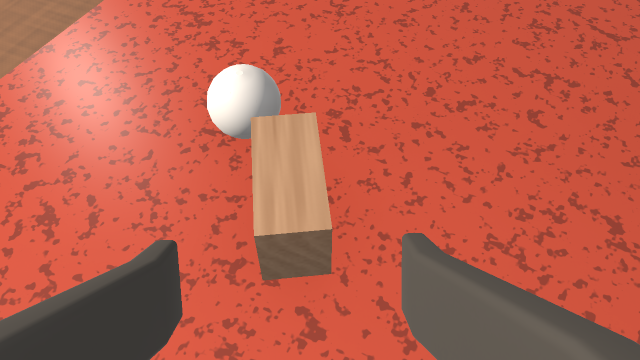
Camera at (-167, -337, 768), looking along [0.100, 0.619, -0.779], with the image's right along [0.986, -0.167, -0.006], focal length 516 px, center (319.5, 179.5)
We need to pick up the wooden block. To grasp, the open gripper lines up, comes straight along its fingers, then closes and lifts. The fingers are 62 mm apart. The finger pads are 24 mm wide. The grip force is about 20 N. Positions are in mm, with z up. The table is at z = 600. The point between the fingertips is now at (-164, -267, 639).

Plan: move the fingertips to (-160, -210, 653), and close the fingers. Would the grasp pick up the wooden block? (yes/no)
no

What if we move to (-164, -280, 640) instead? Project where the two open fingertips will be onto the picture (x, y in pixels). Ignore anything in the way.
(179, 323) and (415, 316)

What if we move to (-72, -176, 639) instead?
(409, 47) and (560, 43)

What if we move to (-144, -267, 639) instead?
(251, 269) and (469, 263)

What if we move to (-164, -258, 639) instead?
(180, 251) and (393, 245)

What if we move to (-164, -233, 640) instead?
(179, 182) and (373, 177)

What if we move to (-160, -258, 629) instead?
(198, 268) and (400, 262)

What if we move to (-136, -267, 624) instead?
(282, 289) and (483, 283)

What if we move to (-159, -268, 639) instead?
(198, 281) and (420, 274)
